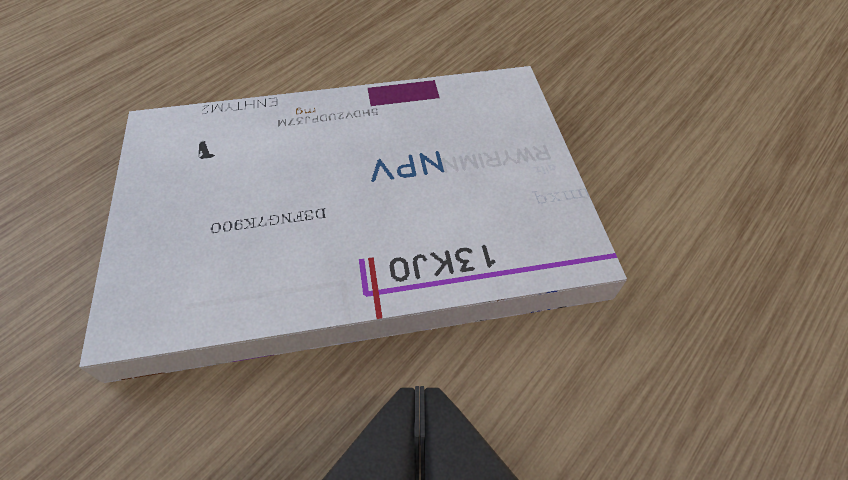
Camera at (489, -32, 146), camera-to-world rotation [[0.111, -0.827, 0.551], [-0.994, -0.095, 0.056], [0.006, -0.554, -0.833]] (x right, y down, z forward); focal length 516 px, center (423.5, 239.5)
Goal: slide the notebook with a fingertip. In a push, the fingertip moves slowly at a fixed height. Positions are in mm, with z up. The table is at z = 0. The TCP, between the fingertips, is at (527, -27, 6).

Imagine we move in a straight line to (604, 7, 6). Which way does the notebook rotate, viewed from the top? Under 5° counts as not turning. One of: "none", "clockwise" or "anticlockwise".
none
